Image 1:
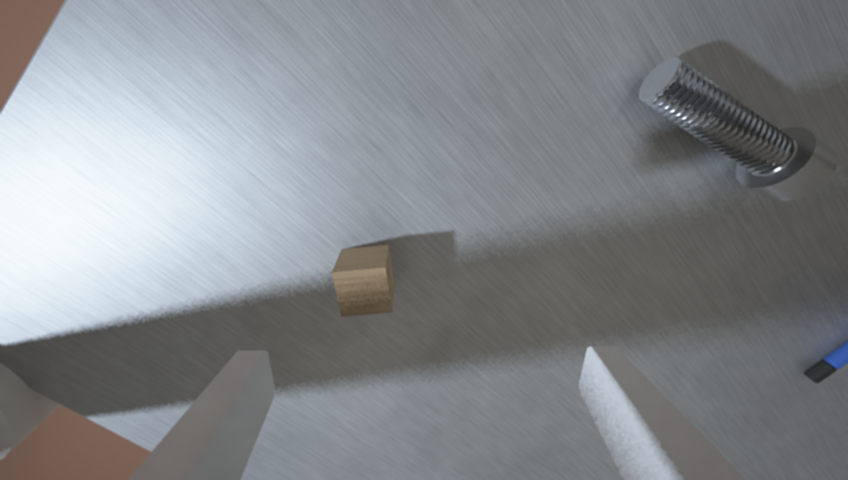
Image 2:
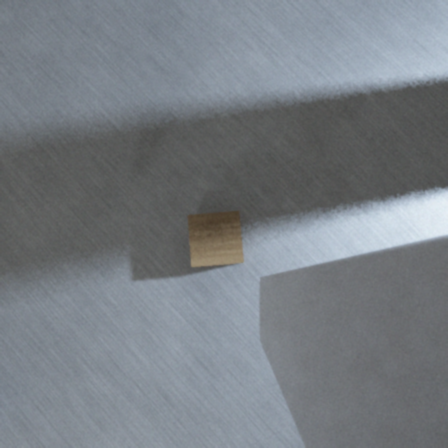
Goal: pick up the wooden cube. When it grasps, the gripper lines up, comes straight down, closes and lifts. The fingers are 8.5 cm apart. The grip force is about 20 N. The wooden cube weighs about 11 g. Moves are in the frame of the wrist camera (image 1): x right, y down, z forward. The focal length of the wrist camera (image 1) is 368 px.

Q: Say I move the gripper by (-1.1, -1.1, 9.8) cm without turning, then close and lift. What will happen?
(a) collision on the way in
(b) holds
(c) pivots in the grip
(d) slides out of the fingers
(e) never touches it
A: b
